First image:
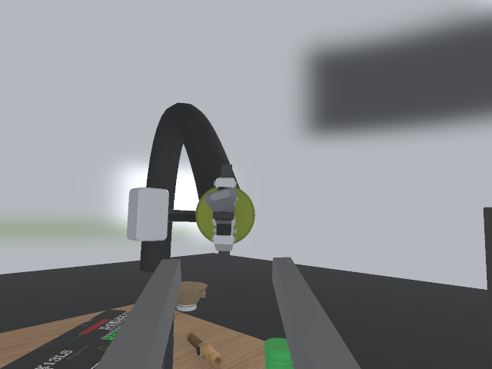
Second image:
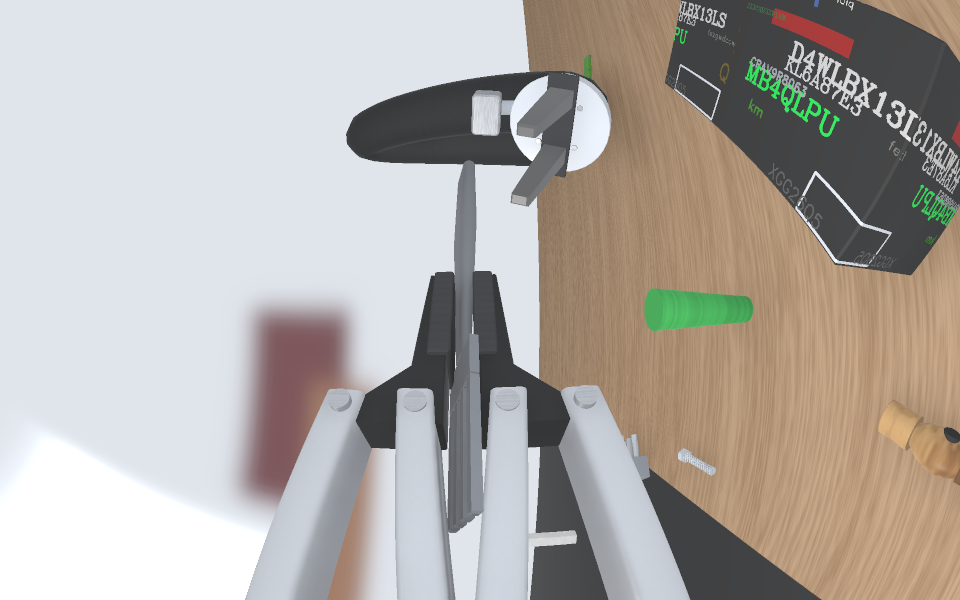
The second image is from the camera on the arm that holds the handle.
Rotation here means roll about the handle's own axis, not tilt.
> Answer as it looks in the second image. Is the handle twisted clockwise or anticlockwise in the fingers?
Clockwise
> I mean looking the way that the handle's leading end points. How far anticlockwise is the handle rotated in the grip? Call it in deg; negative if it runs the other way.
-16.3
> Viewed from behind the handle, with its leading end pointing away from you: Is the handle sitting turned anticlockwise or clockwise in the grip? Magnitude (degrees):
Clockwise, 16.3°
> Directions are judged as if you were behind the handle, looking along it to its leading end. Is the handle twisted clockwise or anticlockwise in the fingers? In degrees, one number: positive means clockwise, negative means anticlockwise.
+16.3
